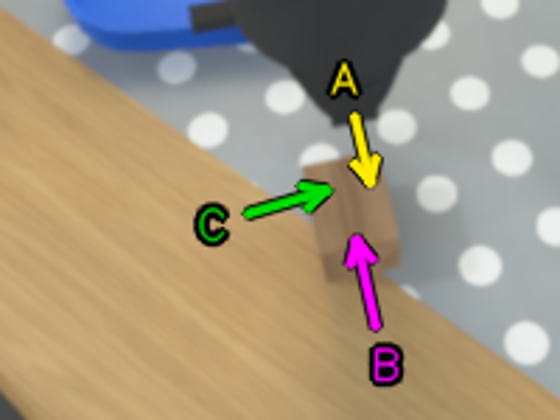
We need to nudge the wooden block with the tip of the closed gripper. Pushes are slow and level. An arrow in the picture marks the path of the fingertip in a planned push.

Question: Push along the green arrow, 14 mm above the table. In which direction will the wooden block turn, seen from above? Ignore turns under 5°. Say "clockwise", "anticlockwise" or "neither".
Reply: clockwise
